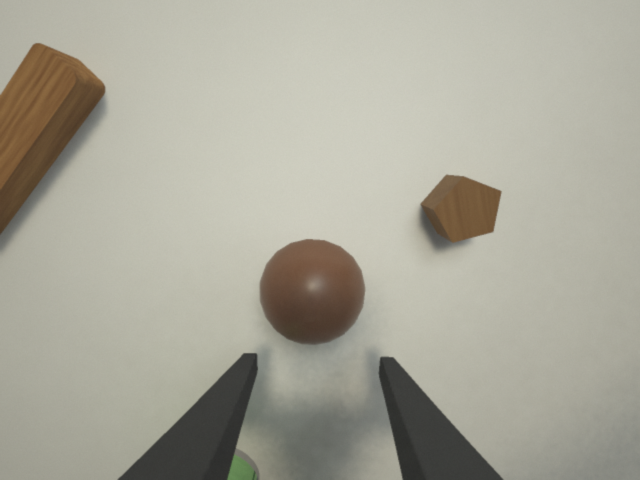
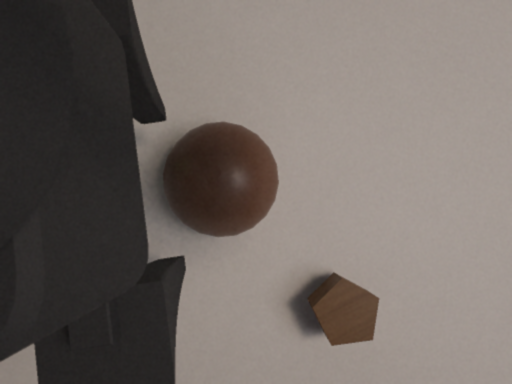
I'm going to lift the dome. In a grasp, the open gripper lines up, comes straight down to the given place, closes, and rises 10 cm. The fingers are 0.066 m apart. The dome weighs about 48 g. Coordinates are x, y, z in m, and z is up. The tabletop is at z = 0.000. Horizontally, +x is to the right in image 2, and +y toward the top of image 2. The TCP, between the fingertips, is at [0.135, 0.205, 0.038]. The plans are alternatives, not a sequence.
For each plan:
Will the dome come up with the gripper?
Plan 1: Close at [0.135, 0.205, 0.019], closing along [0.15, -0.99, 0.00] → No
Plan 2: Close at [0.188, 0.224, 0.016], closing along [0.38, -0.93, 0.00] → No
